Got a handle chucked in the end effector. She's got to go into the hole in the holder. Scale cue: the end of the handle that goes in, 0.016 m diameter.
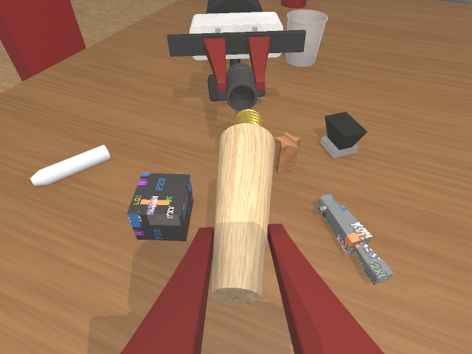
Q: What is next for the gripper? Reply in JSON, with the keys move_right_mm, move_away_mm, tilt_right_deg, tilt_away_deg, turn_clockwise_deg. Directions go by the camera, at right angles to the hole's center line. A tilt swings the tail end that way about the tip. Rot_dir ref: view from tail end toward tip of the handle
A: {"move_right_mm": -2.8, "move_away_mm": 1.0, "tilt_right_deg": 7, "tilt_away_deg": -7, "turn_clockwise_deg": 0}

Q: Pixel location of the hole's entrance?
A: [242, 97]

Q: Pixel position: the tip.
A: [248, 119]

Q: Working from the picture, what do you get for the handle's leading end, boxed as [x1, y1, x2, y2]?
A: [236, 109, 260, 128]

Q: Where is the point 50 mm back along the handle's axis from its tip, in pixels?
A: [244, 183]

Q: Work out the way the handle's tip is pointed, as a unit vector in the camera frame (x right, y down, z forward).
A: [0.07, -0.76, 0.64]

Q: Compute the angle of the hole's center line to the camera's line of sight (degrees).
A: 28°

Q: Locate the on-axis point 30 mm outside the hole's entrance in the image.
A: [244, 121]

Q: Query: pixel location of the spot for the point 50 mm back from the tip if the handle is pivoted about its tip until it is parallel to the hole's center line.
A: [255, 174]

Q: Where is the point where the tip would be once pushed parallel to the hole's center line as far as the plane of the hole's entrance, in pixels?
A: [245, 95]
